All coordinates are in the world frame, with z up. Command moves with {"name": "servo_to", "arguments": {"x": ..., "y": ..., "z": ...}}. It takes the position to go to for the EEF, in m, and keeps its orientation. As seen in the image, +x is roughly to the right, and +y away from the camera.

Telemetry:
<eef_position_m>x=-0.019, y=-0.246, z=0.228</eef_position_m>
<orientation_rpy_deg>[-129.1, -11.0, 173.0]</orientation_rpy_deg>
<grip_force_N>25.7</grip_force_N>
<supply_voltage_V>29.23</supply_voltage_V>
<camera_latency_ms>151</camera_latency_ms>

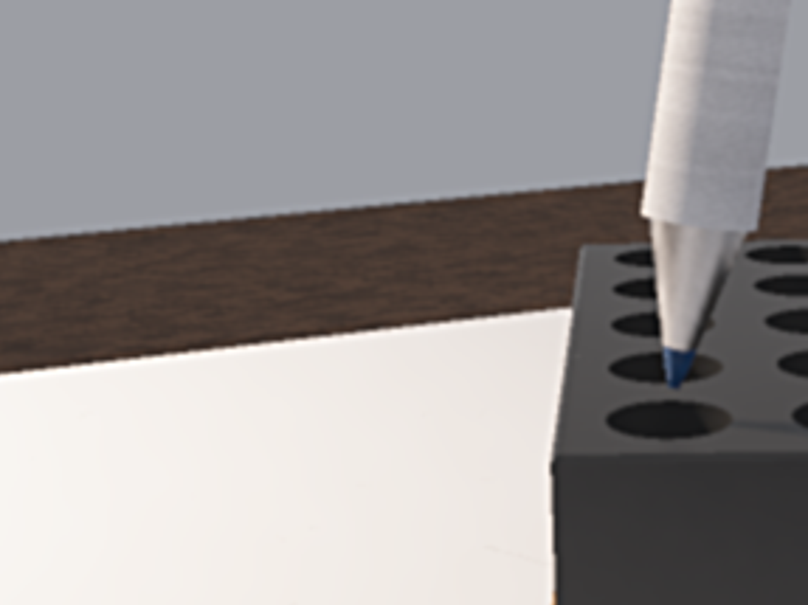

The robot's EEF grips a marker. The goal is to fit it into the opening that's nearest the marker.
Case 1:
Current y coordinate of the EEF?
-0.246 m

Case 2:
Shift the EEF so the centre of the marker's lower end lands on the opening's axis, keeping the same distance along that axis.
{"name": "servo_to", "arguments": {"x": -0.020, "y": -0.246, "z": 0.228}}
